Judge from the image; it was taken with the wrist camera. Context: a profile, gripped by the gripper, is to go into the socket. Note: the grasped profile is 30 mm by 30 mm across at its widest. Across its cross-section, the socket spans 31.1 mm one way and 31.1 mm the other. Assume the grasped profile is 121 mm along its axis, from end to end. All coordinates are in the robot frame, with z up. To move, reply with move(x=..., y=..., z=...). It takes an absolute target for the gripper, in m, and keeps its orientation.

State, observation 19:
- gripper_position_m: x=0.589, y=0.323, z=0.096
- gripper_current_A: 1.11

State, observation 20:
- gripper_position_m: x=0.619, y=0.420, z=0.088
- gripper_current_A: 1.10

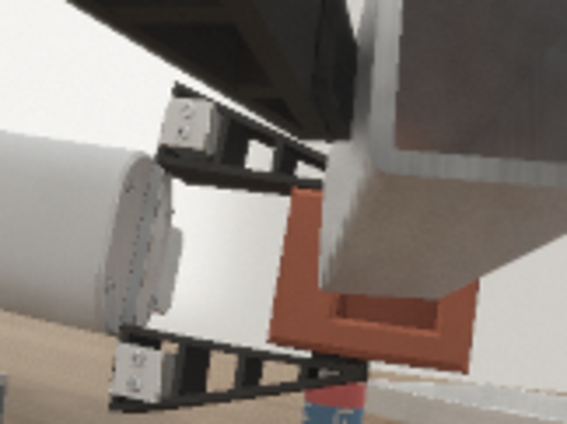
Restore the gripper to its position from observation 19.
move(x=0.589, y=0.323, z=0.096)

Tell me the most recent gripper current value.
1.10 A

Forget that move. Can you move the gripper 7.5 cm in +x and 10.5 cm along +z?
move(x=0.694, y=0.420, z=0.193)
